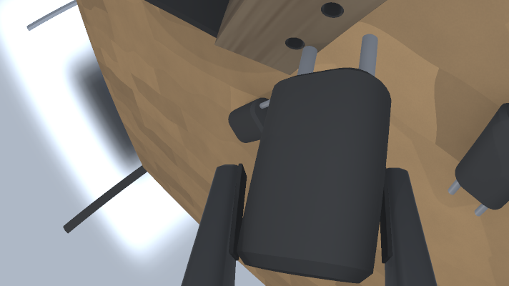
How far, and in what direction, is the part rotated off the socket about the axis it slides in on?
29 degrees clockwise
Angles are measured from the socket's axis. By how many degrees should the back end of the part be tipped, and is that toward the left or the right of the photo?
3°, toward the right.
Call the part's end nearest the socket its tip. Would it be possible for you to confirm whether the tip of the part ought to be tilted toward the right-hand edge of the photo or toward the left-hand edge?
It ought to be tilted toward the left-hand edge.
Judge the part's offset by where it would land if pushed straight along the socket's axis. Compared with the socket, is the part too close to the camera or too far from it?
Too far
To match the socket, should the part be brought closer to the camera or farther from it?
Closer
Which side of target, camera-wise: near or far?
Far.
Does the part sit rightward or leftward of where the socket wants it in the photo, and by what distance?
Rightward, 8.1 mm
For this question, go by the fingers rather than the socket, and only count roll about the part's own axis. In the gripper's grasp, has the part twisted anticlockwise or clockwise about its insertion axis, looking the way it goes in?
Anticlockwise
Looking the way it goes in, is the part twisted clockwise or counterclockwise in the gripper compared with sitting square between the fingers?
It's twisted counterclockwise in the gripper.
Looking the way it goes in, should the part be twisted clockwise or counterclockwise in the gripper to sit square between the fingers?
It should be twisted clockwise in the gripper.
